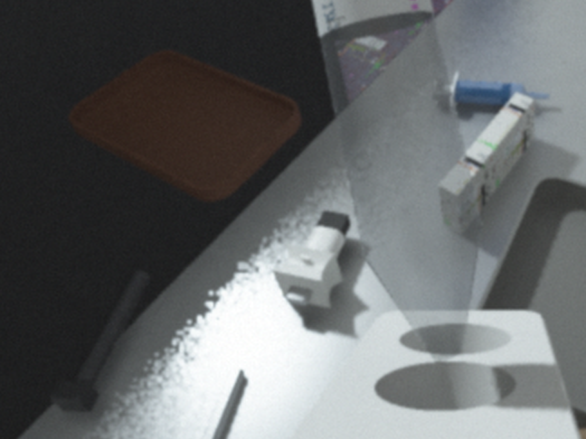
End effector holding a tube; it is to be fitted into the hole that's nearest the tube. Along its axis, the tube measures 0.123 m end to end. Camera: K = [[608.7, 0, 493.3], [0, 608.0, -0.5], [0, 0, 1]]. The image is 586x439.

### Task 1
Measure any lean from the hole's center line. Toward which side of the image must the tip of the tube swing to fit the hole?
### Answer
Left

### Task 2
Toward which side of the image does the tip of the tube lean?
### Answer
Right

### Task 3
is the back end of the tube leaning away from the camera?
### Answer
no

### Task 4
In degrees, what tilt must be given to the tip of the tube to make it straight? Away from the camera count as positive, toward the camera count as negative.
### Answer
-5°

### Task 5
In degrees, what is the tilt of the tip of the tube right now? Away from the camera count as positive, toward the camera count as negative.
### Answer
+5°
